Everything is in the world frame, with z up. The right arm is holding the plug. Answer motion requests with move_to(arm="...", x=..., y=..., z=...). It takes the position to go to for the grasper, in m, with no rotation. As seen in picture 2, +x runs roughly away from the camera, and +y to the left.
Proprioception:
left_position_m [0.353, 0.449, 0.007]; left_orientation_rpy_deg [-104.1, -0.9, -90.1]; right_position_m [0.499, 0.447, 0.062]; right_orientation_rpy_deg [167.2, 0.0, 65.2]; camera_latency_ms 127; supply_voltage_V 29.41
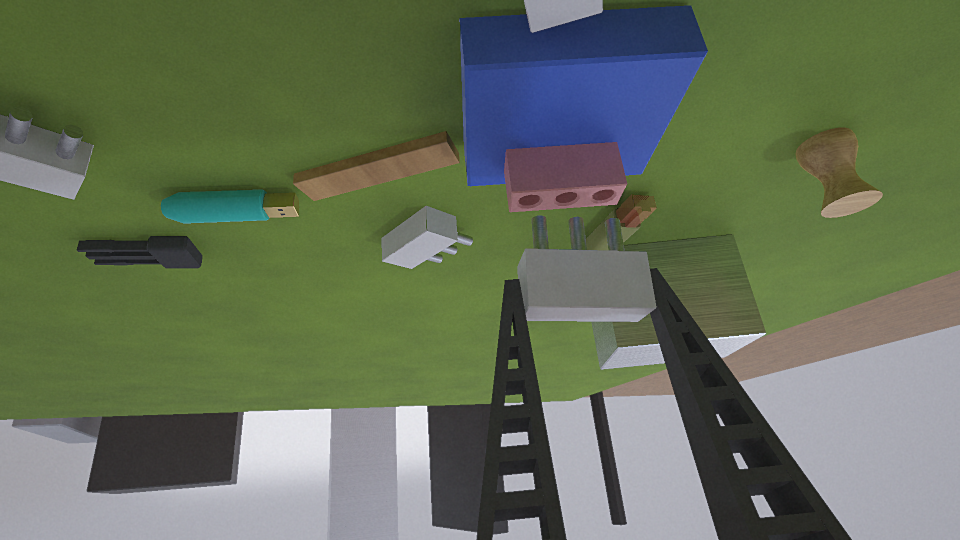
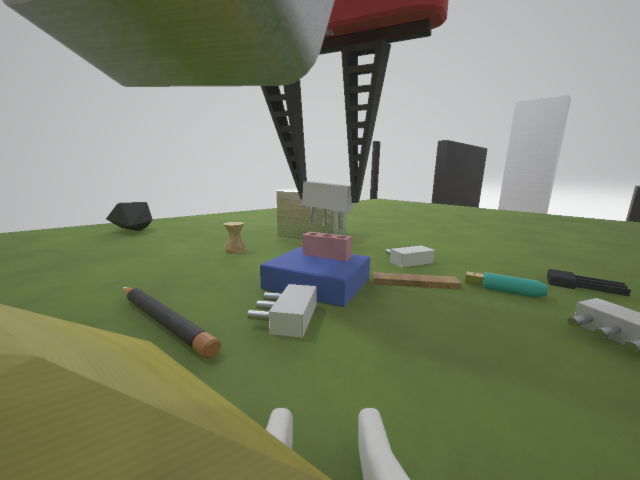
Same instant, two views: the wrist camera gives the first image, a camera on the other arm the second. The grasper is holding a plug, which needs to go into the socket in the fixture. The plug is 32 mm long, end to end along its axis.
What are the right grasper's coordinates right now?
[0.499, 0.447, 0.062]
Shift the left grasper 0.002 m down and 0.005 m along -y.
move_to(arm="left", x=0.353, y=0.444, z=0.005)
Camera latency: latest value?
127 ms
